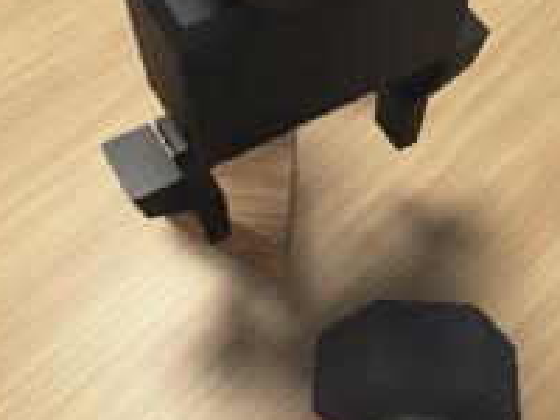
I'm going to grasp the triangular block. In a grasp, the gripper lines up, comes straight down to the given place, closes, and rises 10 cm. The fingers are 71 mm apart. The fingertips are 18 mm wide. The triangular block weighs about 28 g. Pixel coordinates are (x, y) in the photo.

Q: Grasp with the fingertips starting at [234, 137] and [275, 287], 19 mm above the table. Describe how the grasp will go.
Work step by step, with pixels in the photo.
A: Way in: clear.
The fingers overlap it by 14 mm from their tips.
Width at the pads: 47 mm
Once gripped, the pads press on it about 5° from head-on.
Weight: about 28 g
Center of mass: [247, 205], 8 mm horizontally from the middle of where it's gripped
The pads can hold that.
Answer: It's held firmly, and lifts cleanly.
